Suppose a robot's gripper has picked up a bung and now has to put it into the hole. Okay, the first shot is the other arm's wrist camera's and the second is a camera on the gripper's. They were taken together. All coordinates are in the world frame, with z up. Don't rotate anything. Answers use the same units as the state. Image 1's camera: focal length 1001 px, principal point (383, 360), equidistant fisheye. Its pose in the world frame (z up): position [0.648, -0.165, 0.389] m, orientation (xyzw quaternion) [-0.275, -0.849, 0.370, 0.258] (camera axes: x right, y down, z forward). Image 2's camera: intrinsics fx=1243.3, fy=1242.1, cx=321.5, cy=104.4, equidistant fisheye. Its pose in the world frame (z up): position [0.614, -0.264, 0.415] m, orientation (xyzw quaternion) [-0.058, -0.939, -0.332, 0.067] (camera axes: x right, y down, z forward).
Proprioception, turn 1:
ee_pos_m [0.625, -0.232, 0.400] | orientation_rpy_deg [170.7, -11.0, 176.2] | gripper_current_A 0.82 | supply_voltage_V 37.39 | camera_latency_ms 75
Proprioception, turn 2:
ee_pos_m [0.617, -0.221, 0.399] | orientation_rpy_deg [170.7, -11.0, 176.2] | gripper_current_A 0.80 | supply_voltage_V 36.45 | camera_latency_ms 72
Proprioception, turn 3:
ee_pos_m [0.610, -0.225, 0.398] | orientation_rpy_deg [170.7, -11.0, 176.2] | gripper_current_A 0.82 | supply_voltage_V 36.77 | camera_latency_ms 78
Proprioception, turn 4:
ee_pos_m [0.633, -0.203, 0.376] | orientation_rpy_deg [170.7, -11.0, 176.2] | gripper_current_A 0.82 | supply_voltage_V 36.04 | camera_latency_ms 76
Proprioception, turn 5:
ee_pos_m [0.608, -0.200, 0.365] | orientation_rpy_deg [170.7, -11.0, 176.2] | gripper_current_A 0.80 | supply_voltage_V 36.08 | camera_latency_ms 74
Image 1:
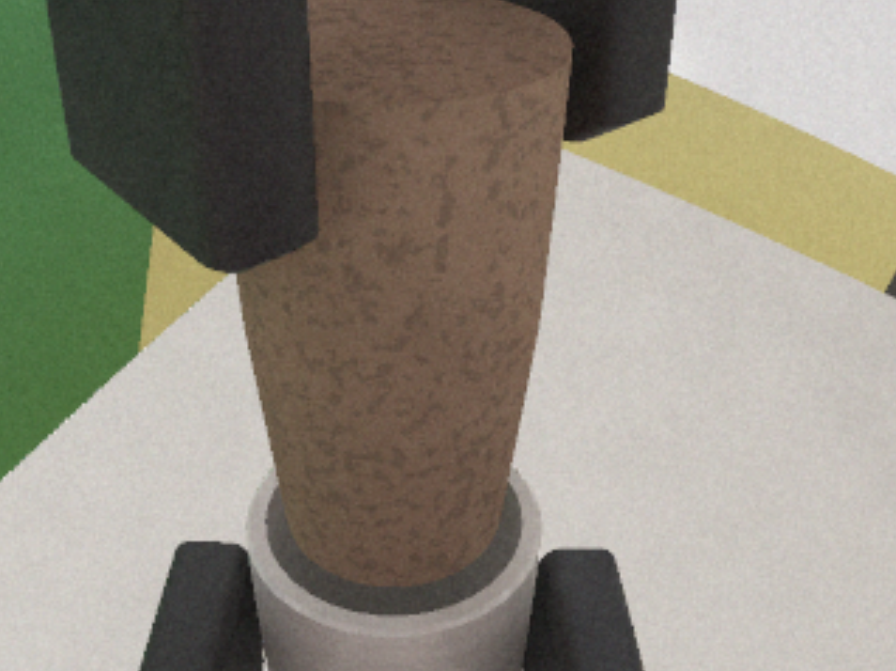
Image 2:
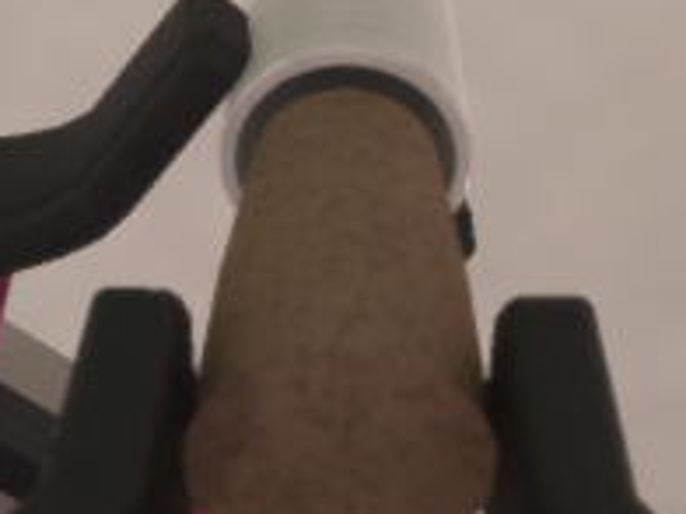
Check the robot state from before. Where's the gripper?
[0.608, -0.200, 0.365]
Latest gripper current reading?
0.80 A
